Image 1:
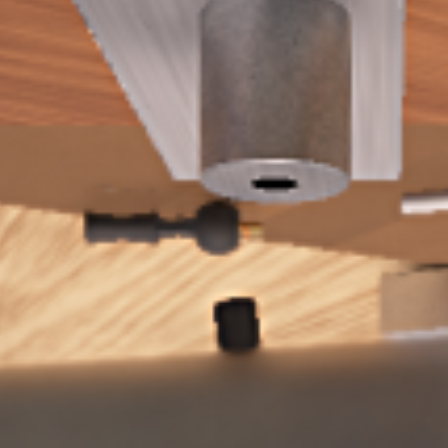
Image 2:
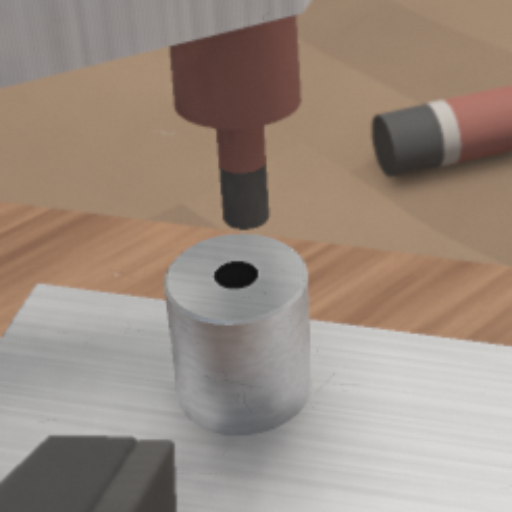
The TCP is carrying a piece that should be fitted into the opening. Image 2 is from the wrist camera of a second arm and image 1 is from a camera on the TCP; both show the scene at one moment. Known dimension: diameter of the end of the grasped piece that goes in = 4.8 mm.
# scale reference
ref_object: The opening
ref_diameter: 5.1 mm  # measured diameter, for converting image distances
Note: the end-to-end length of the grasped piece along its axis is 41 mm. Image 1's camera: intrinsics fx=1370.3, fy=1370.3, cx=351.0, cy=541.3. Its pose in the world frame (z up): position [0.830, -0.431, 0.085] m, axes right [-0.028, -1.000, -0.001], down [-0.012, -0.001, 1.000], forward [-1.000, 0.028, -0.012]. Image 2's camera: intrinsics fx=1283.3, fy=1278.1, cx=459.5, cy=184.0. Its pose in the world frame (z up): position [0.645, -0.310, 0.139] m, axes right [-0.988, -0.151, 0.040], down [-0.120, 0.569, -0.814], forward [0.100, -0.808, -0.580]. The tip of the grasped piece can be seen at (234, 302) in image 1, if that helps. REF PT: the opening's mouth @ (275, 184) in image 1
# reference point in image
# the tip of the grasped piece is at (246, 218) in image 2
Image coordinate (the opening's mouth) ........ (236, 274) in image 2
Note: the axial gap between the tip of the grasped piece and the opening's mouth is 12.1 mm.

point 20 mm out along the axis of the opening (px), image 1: (274, 370)
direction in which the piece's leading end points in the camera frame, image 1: [-0.10, -0.99, 0.05]
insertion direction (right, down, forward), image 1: [0.00, -1.00, 0.01]
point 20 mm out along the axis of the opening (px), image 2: (224, 128)
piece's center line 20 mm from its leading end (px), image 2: (234, 43)
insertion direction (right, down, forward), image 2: [-0.04, 0.81, 0.58]
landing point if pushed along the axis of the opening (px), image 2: (252, 305)
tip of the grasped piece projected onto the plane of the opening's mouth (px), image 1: (234, 192)
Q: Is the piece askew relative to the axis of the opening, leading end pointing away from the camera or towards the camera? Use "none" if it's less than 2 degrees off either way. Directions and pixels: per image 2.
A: towards
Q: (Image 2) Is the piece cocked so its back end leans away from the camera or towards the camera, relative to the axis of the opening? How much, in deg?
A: away, 6.4 degrees
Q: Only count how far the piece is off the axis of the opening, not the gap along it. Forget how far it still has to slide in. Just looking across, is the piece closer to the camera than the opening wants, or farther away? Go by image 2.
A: closer
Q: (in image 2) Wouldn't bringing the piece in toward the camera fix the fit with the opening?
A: No
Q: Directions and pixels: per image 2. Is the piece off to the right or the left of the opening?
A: It's off to the right.
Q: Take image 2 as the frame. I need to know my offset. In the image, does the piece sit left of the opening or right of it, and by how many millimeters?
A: Right of it, 1.6 mm
